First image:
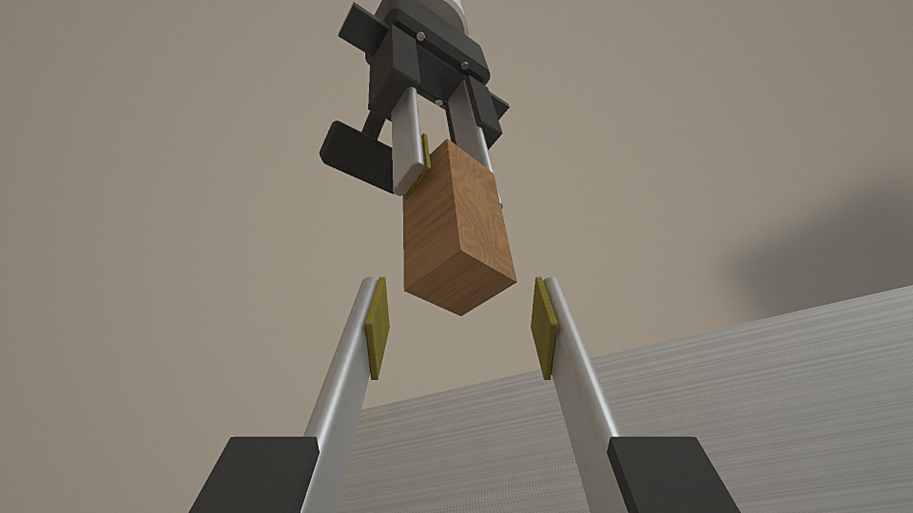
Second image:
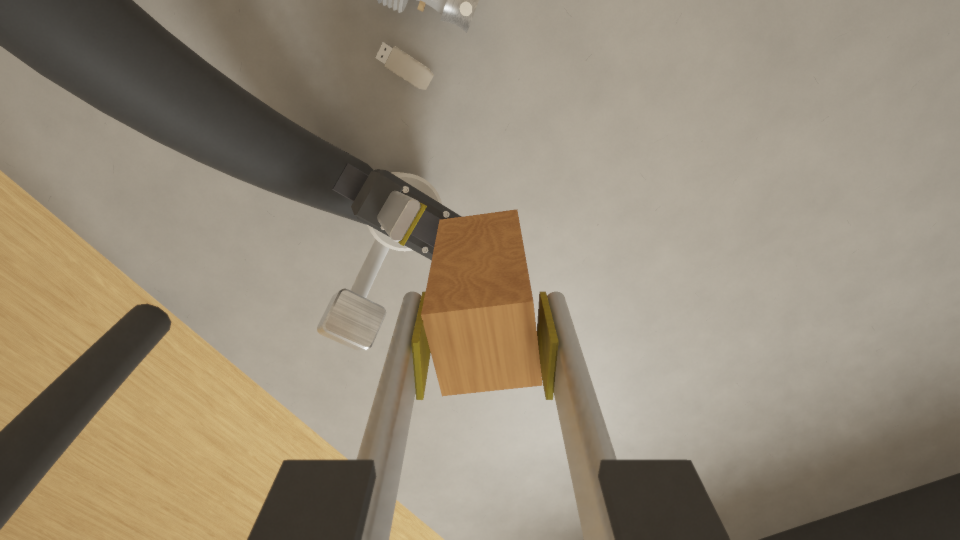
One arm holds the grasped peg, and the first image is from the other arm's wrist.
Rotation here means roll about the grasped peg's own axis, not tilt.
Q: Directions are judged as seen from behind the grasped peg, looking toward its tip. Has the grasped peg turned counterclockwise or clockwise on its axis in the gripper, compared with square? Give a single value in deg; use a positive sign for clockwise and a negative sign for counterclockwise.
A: -8.4

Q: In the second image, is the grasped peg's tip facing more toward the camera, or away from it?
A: away

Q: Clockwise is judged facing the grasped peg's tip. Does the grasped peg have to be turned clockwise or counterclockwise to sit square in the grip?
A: counterclockwise

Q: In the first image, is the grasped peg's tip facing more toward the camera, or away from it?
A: toward

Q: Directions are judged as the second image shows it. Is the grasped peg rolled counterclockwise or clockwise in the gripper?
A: counterclockwise

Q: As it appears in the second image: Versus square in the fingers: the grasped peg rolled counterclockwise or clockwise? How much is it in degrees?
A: 8.4 degrees counterclockwise
